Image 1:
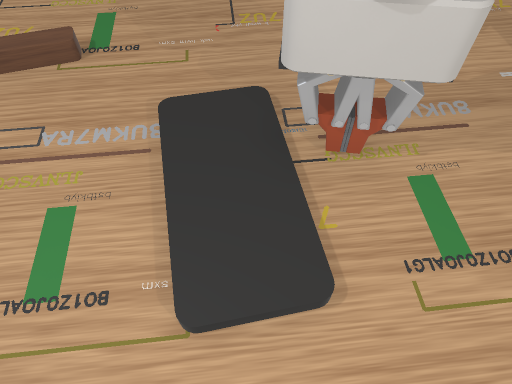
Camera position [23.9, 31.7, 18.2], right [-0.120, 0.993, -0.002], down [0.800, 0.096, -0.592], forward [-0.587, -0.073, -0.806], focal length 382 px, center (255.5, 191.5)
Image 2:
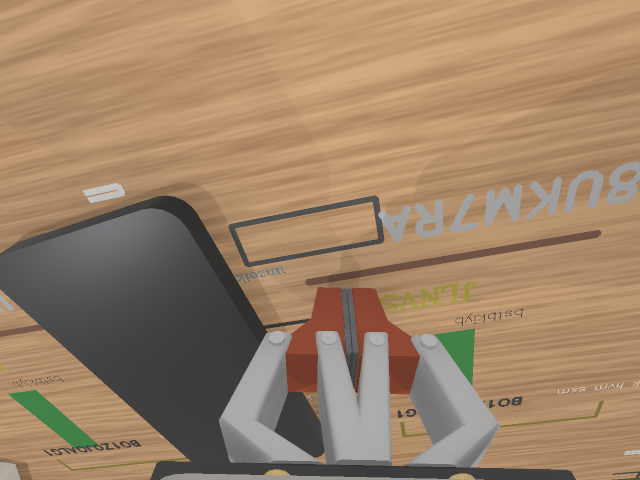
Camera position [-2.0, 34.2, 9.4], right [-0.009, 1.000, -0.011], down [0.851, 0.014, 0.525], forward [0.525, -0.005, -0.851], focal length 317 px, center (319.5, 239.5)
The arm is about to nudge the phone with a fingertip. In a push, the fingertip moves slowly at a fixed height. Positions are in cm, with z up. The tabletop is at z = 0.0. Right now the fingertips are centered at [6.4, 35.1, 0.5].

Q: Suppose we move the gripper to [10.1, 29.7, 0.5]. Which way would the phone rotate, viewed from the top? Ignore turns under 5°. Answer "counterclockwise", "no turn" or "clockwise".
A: no turn

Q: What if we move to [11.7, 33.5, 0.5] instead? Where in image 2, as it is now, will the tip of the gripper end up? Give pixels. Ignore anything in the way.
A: [305, 389]
